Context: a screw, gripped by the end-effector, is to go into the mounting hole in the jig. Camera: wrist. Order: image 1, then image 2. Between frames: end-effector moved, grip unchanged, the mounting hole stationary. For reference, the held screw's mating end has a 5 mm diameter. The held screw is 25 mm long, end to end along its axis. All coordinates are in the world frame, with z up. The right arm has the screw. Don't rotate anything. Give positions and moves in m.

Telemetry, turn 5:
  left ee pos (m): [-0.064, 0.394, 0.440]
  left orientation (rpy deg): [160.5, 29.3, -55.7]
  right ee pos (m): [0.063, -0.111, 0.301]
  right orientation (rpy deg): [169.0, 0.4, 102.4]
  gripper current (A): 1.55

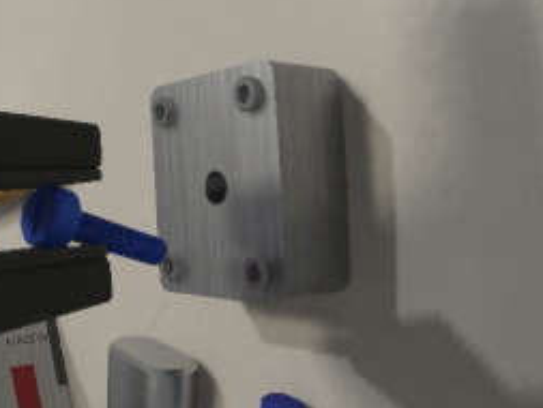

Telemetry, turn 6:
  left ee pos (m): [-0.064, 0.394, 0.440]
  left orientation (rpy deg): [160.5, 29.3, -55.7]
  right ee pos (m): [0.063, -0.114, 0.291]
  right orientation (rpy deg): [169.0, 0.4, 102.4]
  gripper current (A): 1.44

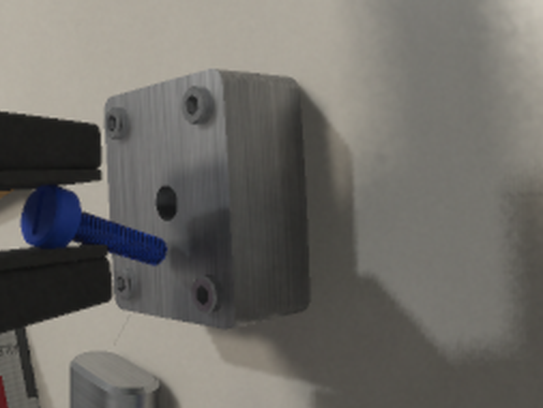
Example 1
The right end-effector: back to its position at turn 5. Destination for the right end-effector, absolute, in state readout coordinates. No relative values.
[0.063, -0.111, 0.301]
